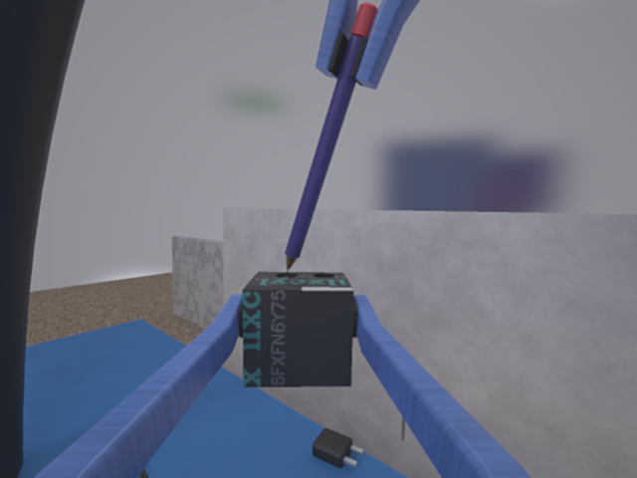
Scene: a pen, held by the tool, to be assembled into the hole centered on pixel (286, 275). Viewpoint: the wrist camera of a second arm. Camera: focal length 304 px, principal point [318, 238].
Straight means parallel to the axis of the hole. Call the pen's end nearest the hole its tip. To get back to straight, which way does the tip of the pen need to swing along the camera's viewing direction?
Toward the camera

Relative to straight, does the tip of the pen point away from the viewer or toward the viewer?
away

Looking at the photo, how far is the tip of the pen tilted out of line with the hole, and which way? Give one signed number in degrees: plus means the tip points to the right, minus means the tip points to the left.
-15°

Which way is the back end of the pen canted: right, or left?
It's canted right.

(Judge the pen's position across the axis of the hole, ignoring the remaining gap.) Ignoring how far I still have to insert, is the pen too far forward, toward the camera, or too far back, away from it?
It's too far back.

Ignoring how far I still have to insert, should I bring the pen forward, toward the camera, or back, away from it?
I should bring it forward.
